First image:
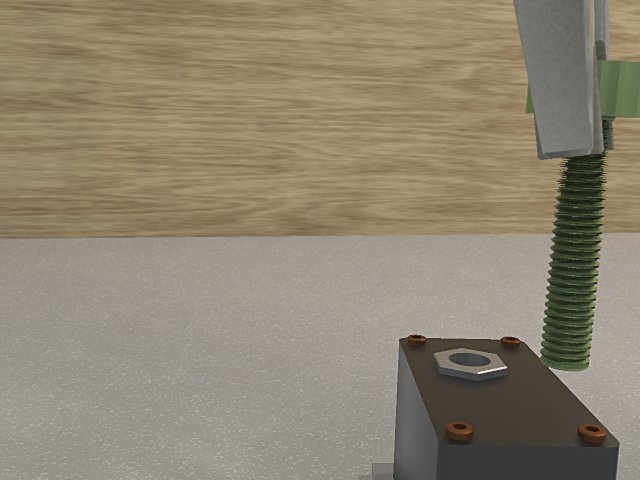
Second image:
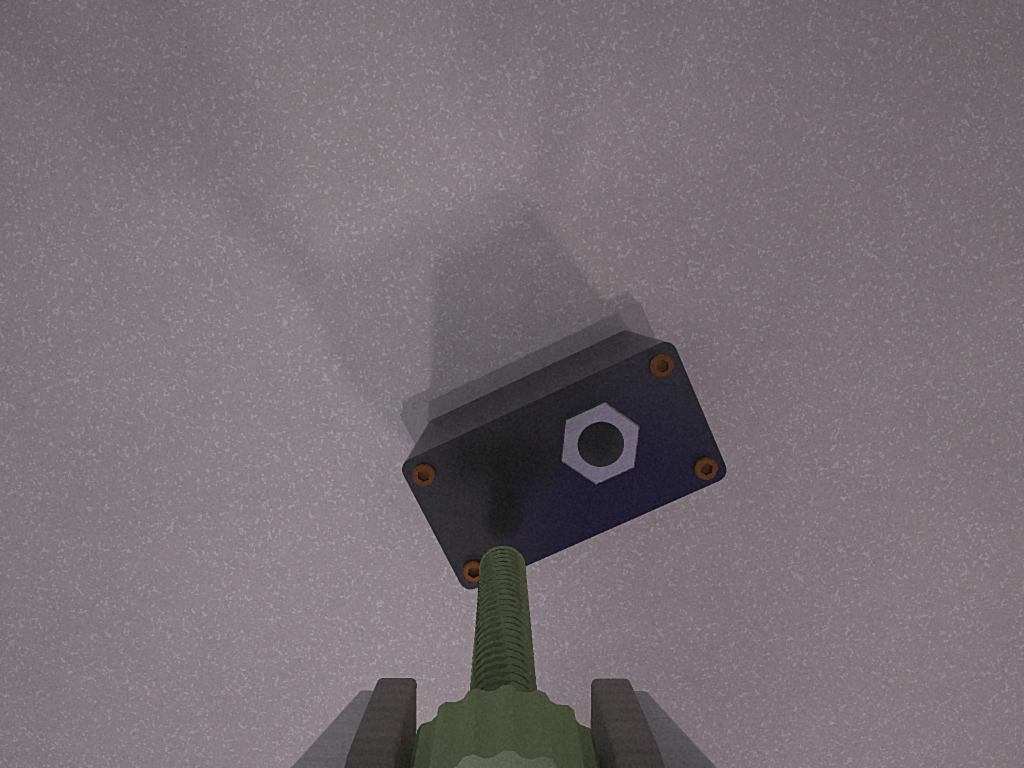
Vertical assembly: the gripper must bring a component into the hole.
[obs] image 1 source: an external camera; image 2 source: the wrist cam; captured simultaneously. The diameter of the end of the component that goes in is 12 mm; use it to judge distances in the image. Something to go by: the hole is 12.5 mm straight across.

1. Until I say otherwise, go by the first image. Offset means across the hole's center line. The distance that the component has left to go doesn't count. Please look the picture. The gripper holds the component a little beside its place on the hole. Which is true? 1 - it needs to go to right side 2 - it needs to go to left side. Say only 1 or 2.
2
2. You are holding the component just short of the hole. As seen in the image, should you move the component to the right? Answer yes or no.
No
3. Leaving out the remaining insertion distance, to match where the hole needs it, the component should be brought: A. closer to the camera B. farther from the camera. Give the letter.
B
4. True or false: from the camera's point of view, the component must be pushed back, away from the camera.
True
